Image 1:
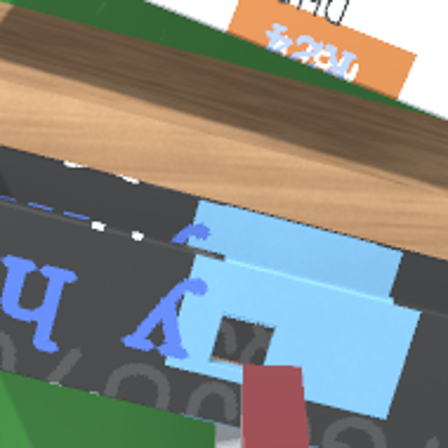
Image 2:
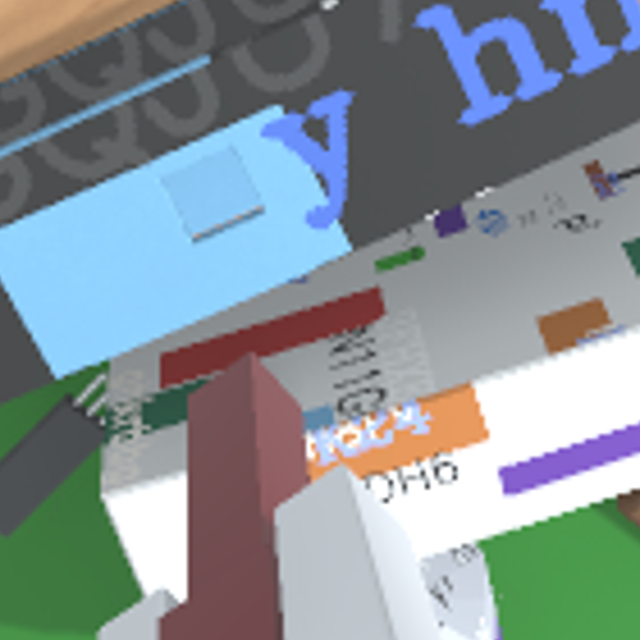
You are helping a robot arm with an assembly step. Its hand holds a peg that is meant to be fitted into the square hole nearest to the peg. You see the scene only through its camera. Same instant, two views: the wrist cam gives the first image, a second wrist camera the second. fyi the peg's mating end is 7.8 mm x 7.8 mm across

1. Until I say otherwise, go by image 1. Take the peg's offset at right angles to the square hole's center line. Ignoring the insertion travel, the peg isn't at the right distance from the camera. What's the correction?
Move it farther from the camera.
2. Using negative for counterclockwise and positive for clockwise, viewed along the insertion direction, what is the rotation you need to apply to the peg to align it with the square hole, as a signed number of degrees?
+13°
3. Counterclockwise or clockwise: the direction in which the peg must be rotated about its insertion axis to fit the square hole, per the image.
clockwise
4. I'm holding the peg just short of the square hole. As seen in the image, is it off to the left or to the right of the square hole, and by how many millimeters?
To the right, 3.8 mm
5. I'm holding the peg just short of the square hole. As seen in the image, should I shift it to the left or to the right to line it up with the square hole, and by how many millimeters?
To the left, 3.8 mm
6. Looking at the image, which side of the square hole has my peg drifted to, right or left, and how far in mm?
Right, 3.8 mm
